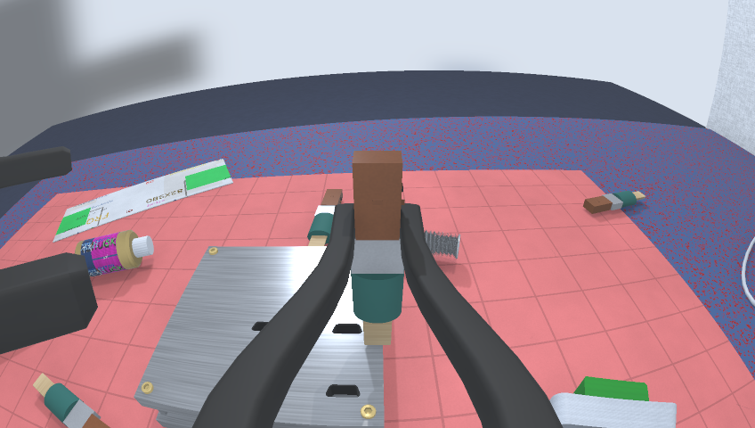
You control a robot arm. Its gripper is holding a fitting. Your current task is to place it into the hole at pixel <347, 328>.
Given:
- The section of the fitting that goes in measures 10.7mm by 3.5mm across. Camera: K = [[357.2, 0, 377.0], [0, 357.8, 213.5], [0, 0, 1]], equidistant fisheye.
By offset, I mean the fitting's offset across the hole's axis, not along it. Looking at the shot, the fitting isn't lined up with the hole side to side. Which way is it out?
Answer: Right
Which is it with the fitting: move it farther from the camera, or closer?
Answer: Move it farther from the camera, 9 mm.
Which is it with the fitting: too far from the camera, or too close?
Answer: Too close to the camera, 9 mm.
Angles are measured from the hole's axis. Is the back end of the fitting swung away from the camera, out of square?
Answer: No
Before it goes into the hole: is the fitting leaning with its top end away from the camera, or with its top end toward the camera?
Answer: toward
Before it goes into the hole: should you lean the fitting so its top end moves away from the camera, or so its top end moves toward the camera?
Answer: away
